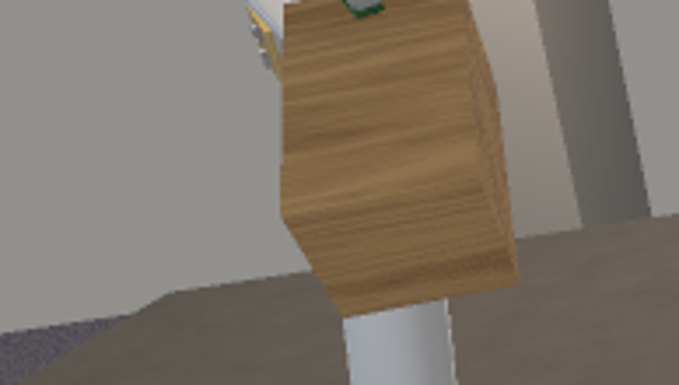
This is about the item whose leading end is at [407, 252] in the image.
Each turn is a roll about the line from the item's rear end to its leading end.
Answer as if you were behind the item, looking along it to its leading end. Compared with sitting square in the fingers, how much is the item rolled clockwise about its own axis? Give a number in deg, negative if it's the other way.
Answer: 4
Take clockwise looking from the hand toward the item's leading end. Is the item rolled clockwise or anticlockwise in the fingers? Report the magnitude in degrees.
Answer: Clockwise, 4°
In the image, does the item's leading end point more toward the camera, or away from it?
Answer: Toward
